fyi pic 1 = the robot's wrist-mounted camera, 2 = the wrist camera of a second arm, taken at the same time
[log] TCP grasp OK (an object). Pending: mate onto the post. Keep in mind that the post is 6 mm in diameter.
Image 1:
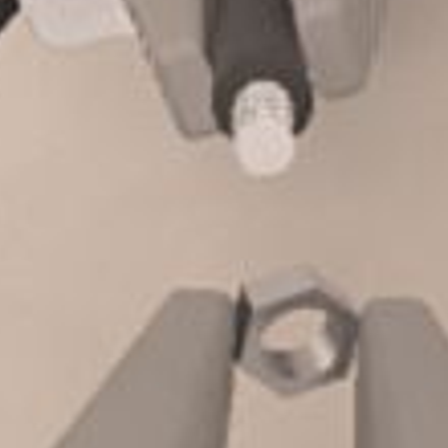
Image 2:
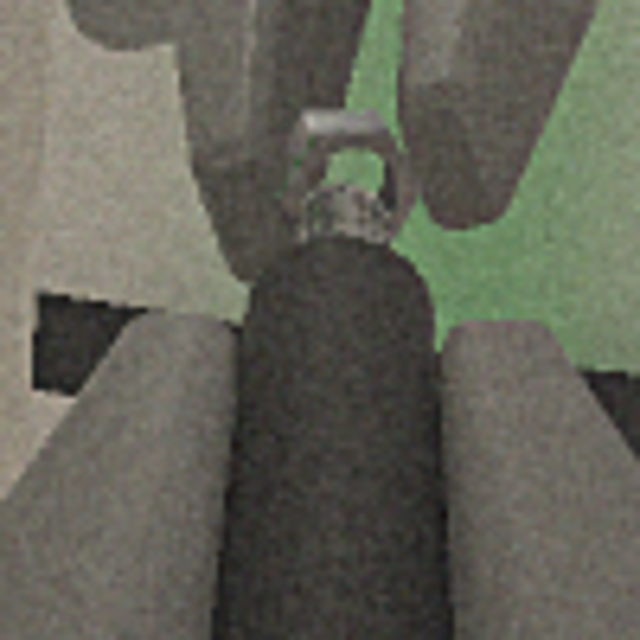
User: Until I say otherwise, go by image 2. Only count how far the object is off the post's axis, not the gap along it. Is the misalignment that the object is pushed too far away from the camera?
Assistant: Yes

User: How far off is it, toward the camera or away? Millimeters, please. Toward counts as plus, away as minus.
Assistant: -7.4 mm

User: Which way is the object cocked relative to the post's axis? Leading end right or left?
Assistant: Right
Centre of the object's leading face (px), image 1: (287, 316)
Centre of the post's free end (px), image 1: (265, 150)
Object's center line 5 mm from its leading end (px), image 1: (300, 343)
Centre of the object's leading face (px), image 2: (351, 193)
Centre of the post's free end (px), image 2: (341, 222)
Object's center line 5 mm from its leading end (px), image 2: (339, 172)
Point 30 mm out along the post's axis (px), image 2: (344, 61)
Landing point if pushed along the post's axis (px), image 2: (349, 325)
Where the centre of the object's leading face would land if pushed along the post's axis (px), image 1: (280, 216)
